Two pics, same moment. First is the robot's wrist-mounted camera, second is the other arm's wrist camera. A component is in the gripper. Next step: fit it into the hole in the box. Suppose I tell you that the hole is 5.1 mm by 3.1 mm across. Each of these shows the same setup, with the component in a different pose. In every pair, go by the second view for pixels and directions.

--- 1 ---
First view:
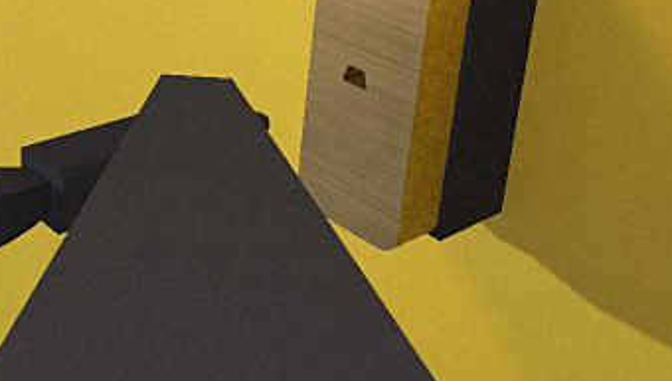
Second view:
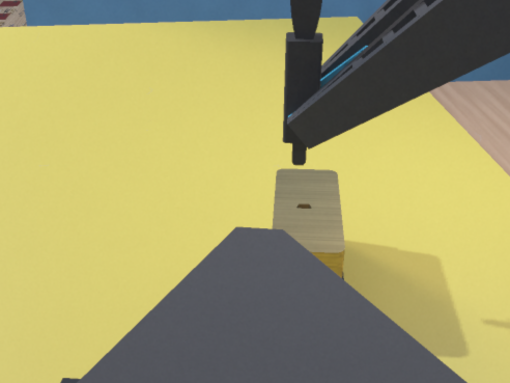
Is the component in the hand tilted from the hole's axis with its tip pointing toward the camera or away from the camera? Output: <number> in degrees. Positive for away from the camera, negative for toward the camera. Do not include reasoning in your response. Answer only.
0
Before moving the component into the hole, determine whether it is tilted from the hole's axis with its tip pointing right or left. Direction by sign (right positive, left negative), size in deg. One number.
0
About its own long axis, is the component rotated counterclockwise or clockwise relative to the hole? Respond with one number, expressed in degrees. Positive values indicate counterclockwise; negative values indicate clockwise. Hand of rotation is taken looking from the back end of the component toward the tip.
0
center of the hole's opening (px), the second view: [304, 206]
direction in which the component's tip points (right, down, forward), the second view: [0.01, 0.85, 0.53]
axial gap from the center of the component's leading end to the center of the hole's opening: 0.0178 m

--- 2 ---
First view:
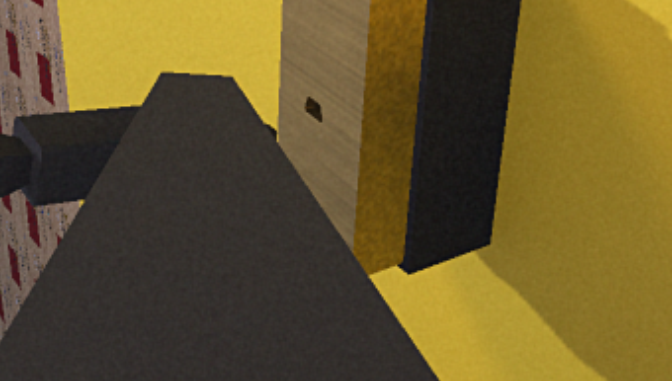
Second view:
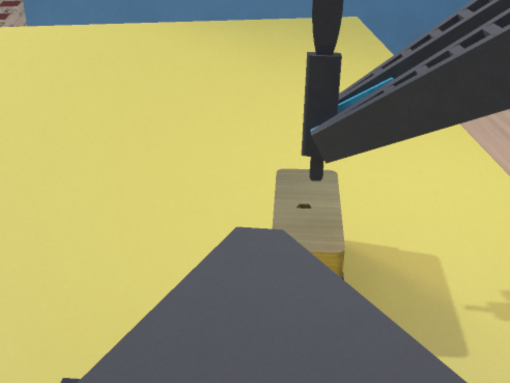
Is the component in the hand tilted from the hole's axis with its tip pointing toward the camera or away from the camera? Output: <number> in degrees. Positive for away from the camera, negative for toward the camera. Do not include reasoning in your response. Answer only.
-10
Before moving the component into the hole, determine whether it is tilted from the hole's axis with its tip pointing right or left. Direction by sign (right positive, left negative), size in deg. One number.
0
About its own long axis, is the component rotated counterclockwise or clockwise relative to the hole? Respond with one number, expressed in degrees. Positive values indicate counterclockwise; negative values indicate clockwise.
-1
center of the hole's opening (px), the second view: [304, 206]
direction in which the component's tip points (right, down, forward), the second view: [-0.02, 0.93, 0.37]
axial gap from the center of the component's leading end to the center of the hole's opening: 0.0100 m

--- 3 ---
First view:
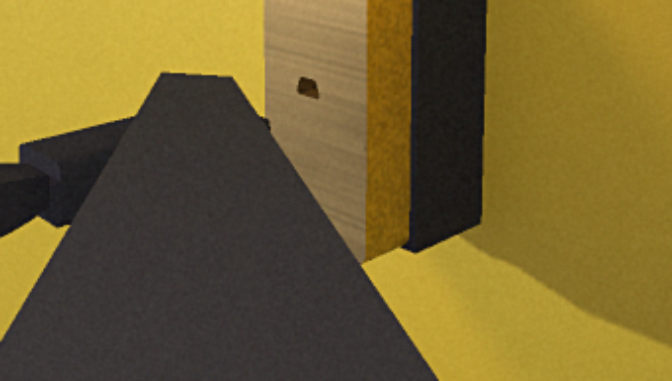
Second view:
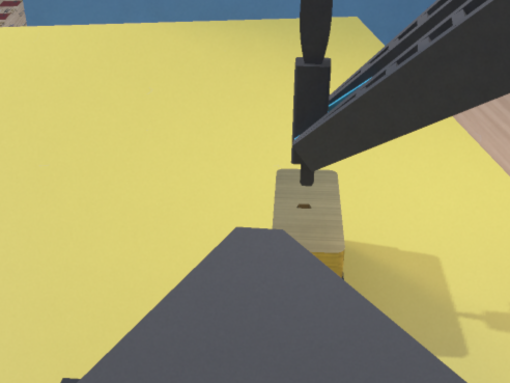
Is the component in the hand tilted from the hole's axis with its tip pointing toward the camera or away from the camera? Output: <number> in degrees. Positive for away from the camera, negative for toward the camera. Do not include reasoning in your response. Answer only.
-1
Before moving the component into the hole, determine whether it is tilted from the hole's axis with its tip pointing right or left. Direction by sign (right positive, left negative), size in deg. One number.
0
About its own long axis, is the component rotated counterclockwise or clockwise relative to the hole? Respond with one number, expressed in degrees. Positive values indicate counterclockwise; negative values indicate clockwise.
-2
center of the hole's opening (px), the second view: [304, 206]
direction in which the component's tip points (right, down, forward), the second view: [0.00, 0.86, 0.51]
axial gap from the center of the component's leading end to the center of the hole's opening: 0.0101 m

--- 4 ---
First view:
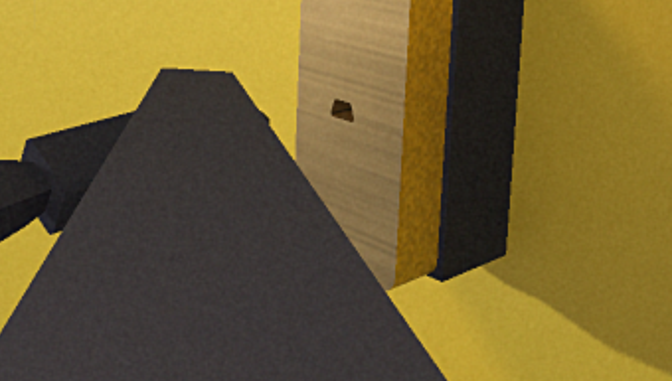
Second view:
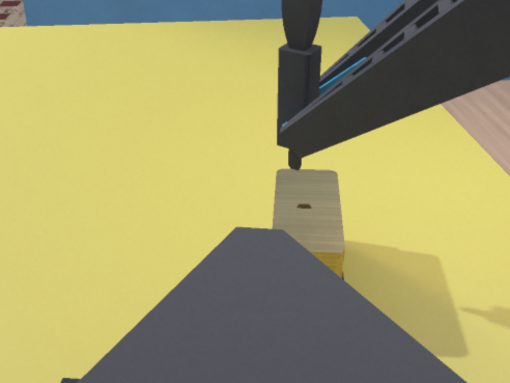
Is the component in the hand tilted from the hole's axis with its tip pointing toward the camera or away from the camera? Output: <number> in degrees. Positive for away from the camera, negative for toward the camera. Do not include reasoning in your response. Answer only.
3
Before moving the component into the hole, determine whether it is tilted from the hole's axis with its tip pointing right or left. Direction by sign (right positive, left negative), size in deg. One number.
0
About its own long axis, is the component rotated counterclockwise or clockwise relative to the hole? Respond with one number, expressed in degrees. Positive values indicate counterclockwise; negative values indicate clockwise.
-28
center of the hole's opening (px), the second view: [304, 206]
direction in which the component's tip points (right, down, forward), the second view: [0.01, 0.82, 0.57]
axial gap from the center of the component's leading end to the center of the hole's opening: 0.0141 m

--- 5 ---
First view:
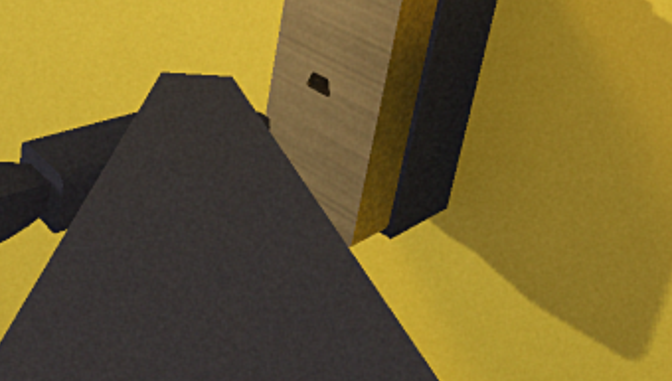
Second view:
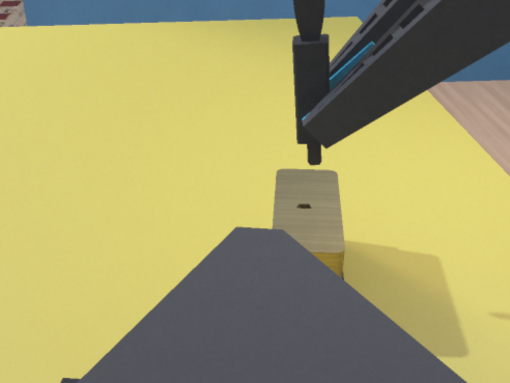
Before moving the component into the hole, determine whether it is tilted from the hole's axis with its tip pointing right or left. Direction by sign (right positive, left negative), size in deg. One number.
5
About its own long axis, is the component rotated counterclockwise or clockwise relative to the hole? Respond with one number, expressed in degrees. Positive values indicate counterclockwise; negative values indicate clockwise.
-2
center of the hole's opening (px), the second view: [304, 206]
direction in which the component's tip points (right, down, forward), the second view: [0.09, 0.85, 0.52]
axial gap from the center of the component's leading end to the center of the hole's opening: 0.0164 m
